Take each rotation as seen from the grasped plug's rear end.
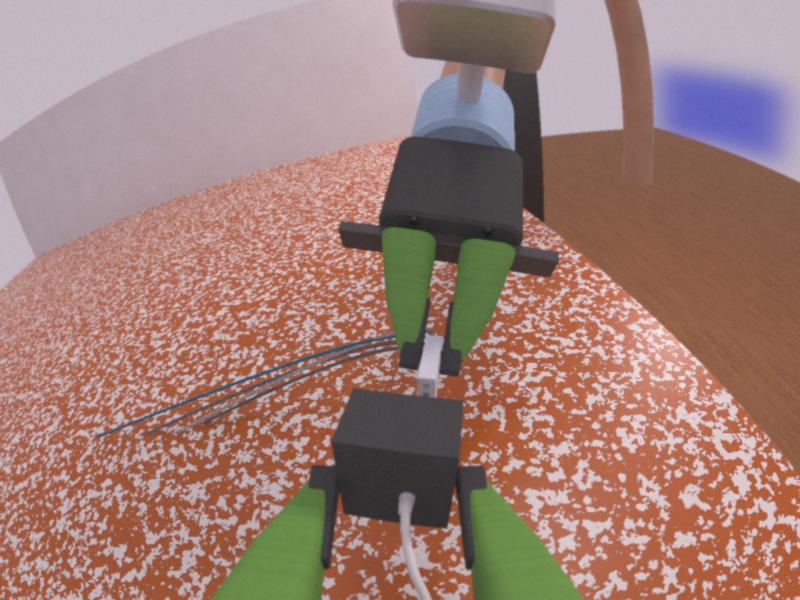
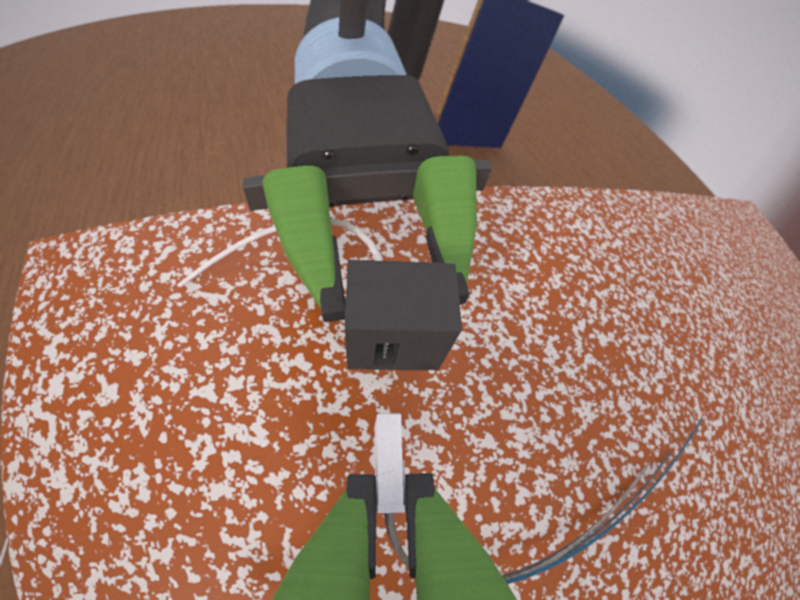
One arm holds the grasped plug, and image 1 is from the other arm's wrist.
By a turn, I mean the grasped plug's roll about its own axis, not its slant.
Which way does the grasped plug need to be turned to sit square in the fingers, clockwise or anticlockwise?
Anticlockwise
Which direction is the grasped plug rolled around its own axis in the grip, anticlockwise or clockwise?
Clockwise
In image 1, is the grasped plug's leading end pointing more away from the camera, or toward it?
Toward
